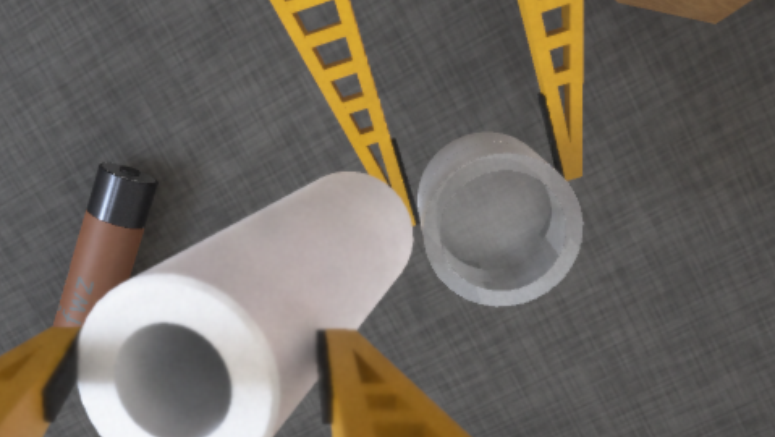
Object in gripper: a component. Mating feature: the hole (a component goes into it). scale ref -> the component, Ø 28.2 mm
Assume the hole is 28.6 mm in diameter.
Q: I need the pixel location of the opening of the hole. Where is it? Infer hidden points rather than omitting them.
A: [502, 231]
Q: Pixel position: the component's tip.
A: [349, 234]
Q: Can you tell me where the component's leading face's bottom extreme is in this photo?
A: [348, 296]
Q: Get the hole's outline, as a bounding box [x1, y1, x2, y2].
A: [440, 170, 565, 290]
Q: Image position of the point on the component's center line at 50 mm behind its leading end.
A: [281, 292]
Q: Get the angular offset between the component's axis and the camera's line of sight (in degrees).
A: 18°
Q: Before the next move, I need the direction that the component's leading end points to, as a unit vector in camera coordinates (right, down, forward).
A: [0.29, -0.25, 0.92]
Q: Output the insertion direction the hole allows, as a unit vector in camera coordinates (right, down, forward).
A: [0.10, -0.27, 0.96]
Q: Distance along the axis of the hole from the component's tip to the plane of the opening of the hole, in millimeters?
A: Can't tell exactly when looking along the axis: roughly 4 to 26 mm. A side view would help.
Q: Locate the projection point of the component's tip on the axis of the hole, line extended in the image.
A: [509, 243]
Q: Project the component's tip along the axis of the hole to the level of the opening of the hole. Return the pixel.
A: [351, 223]
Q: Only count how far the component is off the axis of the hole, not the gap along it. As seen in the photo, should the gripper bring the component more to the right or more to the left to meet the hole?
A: It should bring it more to the right.
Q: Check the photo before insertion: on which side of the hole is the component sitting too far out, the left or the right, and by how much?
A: The left, 35 mm
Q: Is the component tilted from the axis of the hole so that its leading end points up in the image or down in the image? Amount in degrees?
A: down, 1°
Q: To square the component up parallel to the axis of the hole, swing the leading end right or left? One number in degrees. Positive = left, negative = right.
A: 12
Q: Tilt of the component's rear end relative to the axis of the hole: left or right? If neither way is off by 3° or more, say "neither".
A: left
